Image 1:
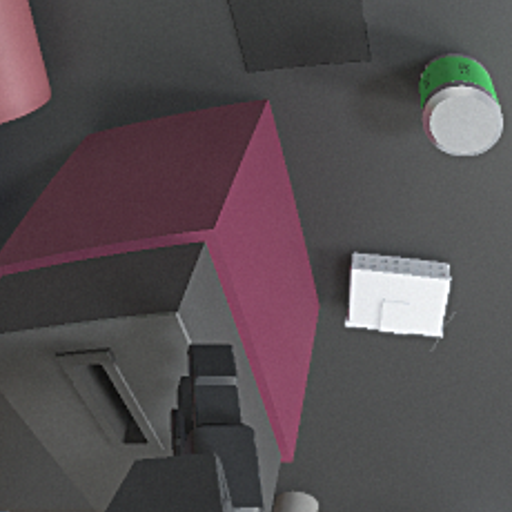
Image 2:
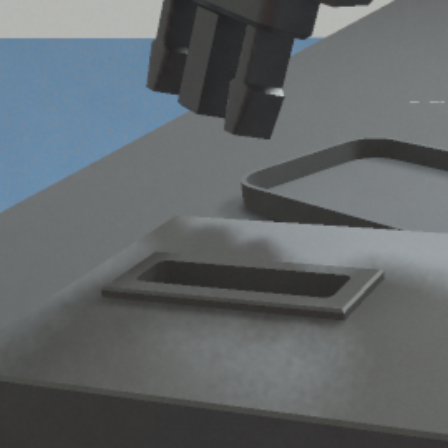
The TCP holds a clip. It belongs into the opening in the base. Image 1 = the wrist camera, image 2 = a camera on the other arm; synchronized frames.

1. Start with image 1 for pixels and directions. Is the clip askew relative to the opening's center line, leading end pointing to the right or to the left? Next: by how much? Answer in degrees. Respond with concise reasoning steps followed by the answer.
Leading end at (198, 382)
10 mm back along its center line: (202, 428)
If it were straight, that would be at (186, 422)
The difference has a component of 18.0 px to the right
At about 5.32 px/mm, that's 18.0 / 5.32 = 3.4 mm
Its tail end leans asin(3.4 / 10) = 20° that way, so its leading end points to the left
Answer: Left, 20 deg

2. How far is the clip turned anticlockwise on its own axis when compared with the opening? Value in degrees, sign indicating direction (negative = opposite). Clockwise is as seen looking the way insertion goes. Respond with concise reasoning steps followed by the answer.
Across its leading end, its midline runs from (178, 382) to (218, 383)
Matched to the opening, that would run from (179, 387) to (217, 378)
So it's rolled about 28° clockwise
Answer: -28

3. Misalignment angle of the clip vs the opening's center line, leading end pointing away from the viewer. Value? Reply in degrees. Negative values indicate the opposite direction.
-7

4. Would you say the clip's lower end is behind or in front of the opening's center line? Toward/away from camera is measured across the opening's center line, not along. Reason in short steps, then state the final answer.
Image 1: leading end at (198, 382), opening at (112, 406)
Image 2: leading end at (206, 112), opening at (241, 278)
Let g be the gap along the axis, d the offset away from image 1's camera, and s the offset to the right in image 1
s ≈ 16.1 mm
In image 1 it looks -10.3 mm out along the axis: 0.82 g + 0.57 d - 0.03 s = -10.3
In image 2 it looks 28.5 mm out along the axis: 0.93 g - 0.33 d + 0.16 s = 28.5
Solving: g = 14.4 mm, d = -38.0 mm
Answer: In front
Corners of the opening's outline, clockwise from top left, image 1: (71, 366), (101, 363), (149, 443), (122, 444)
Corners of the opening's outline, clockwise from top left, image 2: (132, 280), (161, 259), (353, 275), (330, 298)
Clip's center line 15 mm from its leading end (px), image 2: (225, 23)
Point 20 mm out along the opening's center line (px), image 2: (222, 141)
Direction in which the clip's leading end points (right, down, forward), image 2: [-0.28, 0.89, 0.36]
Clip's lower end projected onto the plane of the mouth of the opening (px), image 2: (218, 194)
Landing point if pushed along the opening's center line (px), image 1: (214, 331)
